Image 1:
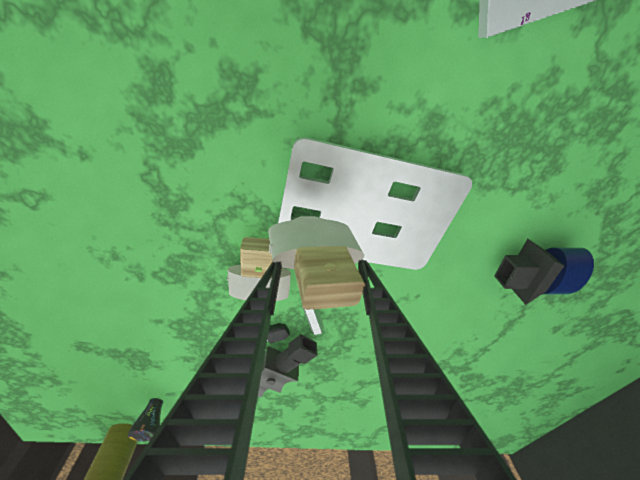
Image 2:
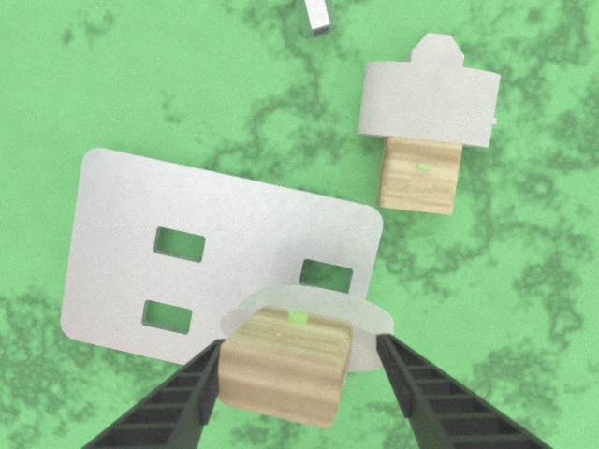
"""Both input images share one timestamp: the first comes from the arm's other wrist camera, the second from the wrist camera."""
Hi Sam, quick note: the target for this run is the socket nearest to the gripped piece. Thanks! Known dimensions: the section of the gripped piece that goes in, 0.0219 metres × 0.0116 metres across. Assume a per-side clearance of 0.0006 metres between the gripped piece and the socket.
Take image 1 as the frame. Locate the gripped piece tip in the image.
x=306, y=219
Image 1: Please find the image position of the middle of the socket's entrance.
x=305, y=215
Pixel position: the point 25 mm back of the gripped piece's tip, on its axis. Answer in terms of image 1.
x=314, y=239
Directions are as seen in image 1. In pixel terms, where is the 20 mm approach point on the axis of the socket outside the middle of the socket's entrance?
x=306, y=229
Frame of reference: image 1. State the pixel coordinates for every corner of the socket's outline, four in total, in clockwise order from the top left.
x=292, y=205, x=322, y=211, x=318, y=224, x=289, y=219
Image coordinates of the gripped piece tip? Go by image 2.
x=324, y=301
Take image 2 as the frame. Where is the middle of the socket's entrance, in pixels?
x=325, y=277
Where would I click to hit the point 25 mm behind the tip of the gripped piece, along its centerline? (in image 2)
x=313, y=320
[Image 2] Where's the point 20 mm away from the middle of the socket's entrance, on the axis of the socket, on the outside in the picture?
x=326, y=289
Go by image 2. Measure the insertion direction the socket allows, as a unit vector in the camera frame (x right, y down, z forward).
[0.06, -0.14, 0.99]
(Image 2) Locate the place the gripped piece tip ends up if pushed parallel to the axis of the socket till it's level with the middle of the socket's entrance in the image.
x=324, y=290
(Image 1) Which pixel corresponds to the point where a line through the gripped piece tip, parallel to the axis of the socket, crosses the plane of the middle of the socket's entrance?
x=306, y=208
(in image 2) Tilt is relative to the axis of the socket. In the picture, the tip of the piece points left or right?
right
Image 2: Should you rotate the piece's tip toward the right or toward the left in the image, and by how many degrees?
Toward the left, 10°
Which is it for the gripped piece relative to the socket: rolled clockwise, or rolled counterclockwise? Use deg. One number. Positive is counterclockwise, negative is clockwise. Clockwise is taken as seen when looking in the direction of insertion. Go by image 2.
6
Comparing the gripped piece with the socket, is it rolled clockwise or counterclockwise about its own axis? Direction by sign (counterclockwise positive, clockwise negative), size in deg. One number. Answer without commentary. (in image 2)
6
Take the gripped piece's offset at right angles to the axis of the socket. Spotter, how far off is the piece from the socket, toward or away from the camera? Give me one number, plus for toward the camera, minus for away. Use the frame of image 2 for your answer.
-6 mm
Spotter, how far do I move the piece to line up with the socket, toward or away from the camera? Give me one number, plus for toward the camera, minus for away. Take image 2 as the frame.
+6 mm
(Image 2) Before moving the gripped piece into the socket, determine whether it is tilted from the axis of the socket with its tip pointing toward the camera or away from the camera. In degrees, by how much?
2 deg away
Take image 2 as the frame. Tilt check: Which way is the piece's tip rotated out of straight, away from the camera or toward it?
The tip is rotated 2° away from the camera.
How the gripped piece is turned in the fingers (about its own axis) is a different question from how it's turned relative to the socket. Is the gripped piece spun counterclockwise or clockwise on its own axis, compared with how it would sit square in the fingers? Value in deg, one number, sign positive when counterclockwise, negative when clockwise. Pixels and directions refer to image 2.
-8
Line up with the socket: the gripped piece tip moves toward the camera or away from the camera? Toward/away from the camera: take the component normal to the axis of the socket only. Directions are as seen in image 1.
away
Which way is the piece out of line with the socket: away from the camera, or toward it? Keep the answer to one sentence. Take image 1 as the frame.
It is out of line toward the camera.
